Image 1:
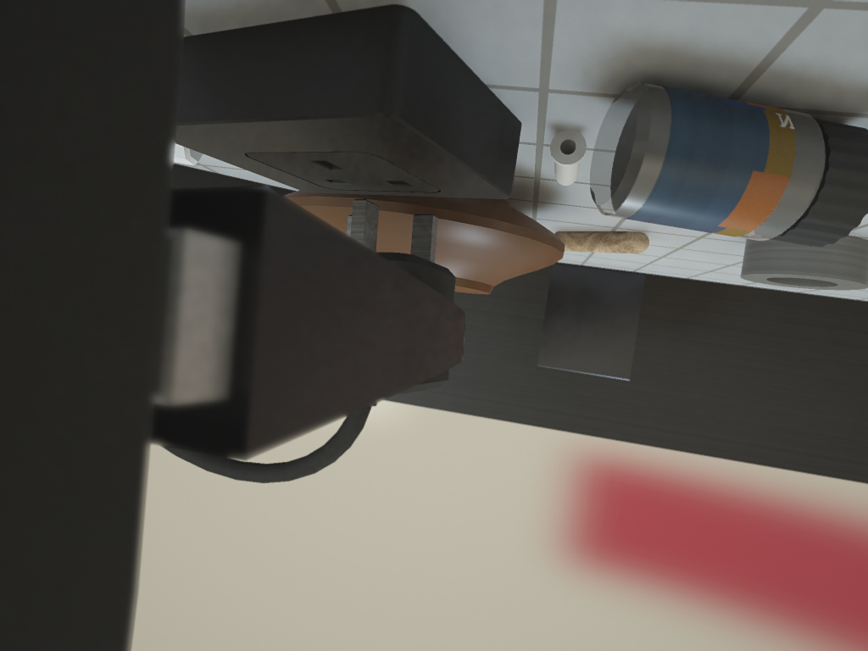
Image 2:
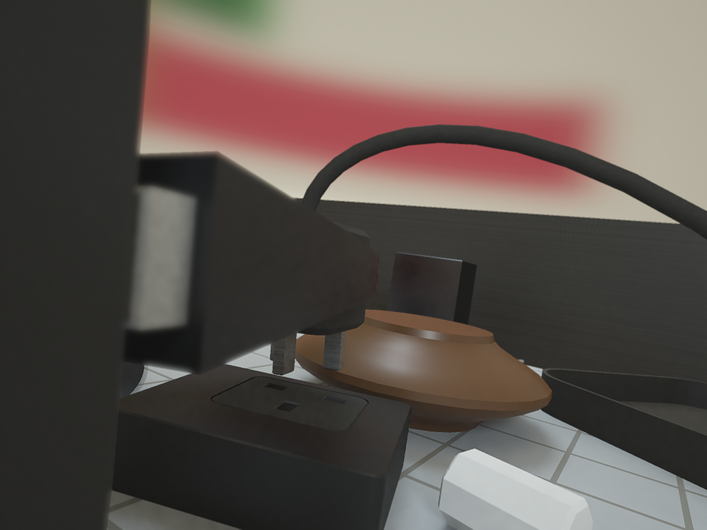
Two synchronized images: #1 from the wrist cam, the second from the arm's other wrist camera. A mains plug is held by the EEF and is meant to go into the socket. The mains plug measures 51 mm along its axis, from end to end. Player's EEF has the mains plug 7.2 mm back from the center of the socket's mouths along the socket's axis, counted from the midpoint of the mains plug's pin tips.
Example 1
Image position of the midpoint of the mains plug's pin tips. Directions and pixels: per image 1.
[378, 208]
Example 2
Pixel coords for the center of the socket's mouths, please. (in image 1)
[345, 173]
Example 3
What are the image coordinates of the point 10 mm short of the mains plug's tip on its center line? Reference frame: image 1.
[376, 242]
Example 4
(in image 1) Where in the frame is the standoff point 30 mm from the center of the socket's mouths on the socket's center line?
[330, 280]
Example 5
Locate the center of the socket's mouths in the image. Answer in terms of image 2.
[295, 399]
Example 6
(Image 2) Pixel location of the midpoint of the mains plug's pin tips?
[293, 369]
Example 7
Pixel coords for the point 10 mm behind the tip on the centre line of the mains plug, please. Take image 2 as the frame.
[295, 340]
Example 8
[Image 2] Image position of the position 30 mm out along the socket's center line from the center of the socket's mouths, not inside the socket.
[308, 309]
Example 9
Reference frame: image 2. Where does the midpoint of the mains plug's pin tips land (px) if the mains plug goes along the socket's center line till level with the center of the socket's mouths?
[290, 389]
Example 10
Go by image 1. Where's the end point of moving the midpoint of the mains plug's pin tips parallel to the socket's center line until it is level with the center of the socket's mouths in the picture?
[382, 183]
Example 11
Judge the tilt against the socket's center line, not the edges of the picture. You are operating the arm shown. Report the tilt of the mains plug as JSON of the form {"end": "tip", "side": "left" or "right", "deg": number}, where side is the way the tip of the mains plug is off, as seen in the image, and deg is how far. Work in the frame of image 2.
{"end": "tip", "side": "right", "deg": 5}
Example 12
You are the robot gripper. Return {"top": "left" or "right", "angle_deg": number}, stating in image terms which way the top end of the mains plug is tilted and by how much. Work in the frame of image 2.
{"top": "left", "angle_deg": 5}
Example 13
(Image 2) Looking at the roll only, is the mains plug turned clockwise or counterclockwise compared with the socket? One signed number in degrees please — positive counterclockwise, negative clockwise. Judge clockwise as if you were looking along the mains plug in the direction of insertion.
-8
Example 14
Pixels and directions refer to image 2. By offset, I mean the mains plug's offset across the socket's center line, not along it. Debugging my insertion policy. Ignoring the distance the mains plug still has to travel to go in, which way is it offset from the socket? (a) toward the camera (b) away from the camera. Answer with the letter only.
b
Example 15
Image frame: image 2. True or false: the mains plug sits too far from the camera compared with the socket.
True
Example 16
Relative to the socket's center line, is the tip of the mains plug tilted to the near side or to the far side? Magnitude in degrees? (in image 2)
Near side, 1 deg
